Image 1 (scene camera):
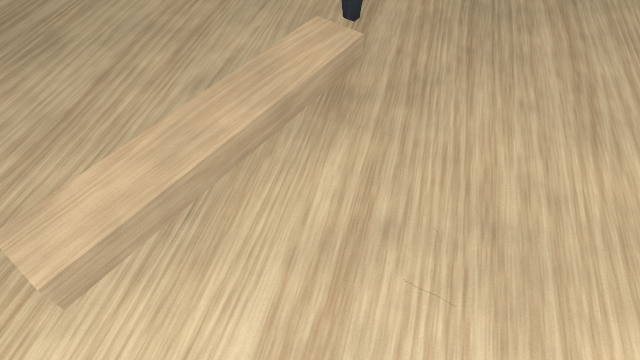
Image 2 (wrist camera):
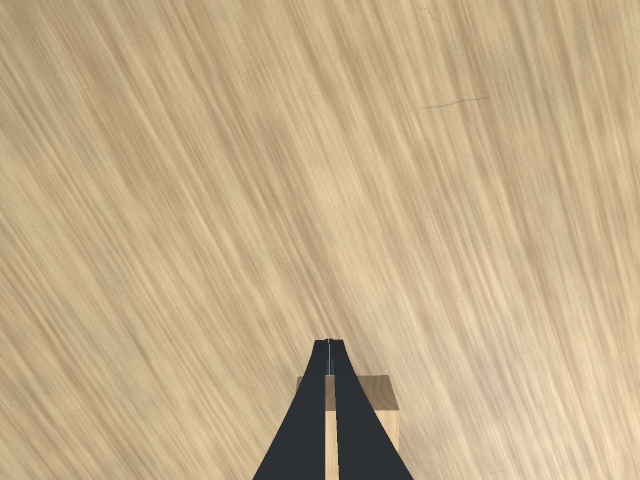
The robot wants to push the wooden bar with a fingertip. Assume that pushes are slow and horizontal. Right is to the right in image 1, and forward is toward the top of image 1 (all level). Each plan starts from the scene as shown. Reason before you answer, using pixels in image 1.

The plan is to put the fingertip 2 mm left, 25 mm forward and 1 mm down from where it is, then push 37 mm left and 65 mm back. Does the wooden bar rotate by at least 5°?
Center of mass: [221, 126]
Path: [347, 4] to [301, 48]
The line of the push goes through the center of mass.
That leaves almost no lever to turn it.
Answer: No.

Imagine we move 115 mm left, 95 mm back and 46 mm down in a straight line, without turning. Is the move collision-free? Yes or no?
Path of the gripper's tip: [351, 18] to [201, 144]
Height above the table: 14 mm to -32 mm
After 24 mm, a finger hits the wooden bar at [334, 23].
Answer: No

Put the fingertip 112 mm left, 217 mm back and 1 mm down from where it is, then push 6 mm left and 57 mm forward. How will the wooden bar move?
Center of mass: [221, 126]
Path: [133, 264] to [153, 172]
Looking along the push, its line passes 35 mm left of the center of mass.
Pushing on the left turns it clockwise.
Answer: It slides, and turns clockwise by about 15° (seen from above).

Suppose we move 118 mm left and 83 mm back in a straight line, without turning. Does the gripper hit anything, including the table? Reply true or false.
Path of the gripper's tip: [351, 18] to [183, 84]
Height above the table: 14 mm to 14 mm
After 22 mm, a finger hits the wooden bar at [330, 20].
Answer: true

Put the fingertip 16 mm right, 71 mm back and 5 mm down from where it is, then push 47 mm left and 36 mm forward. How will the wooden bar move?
Center of mass: [221, 126]
Path: [378, 77] to [312, 49]
Looking along the push, its line passes 103 mm right of the center of mass.
Pushing on the right turns it counterclockwise.
Answer: It slides, and turns counterclockwise by about 15° (seen from above).

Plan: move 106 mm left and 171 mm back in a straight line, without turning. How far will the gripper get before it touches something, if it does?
Path of the gripper's tip: [351, 18] to [169, 185]
Height above the table: 14 mm to 14 mm
After 22 mm, a finger hits the wooden bar at [339, 24].
Answer: About 22 mm
